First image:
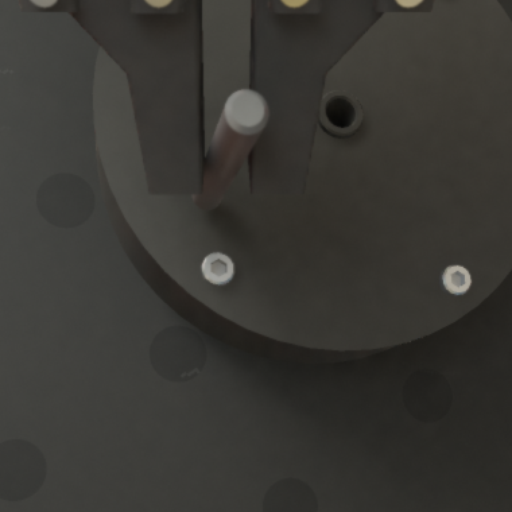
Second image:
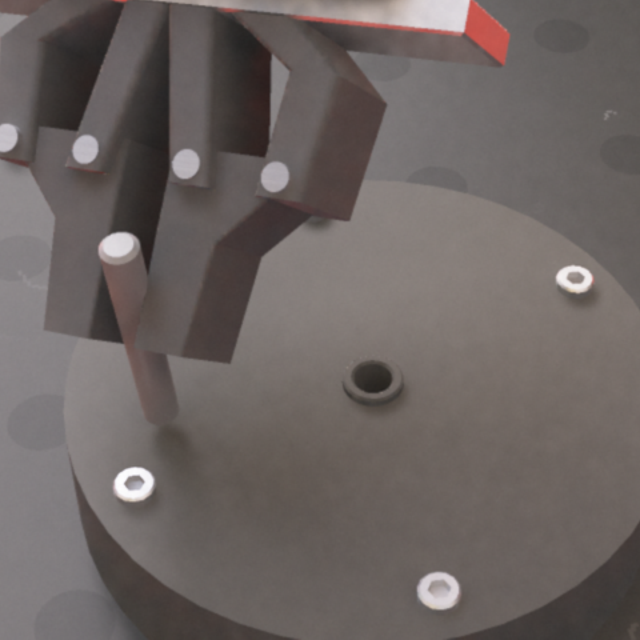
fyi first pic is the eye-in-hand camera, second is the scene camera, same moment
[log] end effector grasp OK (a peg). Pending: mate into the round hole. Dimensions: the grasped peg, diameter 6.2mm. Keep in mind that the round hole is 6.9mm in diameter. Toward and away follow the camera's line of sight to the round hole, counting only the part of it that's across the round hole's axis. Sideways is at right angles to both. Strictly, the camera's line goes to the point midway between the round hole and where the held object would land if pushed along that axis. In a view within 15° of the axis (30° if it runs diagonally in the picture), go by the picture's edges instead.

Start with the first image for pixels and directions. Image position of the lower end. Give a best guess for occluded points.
[206, 196]
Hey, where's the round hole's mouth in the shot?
[341, 111]
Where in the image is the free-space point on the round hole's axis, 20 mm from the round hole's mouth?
[378, 57]
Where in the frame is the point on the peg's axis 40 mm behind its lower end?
[240, 124]
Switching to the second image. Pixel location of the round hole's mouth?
[373, 376]
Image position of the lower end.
[162, 412]
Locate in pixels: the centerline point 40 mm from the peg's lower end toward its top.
[124, 267]
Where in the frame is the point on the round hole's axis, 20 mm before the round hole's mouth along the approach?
[375, 297]
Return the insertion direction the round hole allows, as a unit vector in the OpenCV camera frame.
[-0.01, 0.72, 0.69]
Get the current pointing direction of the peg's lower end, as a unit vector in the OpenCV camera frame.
[0.05, 0.63, 0.77]
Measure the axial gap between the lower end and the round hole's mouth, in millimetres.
0 mm
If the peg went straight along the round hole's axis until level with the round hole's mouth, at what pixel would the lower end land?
[162, 414]
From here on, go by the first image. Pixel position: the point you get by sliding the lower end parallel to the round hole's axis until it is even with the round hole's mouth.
[206, 197]
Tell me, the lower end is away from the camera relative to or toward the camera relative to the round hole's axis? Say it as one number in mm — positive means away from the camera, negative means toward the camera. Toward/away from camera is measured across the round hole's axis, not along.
-33
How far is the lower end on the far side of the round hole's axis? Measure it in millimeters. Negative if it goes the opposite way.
-33
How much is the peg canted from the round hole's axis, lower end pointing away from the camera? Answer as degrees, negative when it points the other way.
7
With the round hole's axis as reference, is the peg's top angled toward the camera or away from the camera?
toward
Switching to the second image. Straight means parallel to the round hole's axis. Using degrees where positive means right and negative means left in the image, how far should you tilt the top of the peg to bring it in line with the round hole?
4°
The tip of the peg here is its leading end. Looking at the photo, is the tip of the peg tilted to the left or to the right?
To the right.
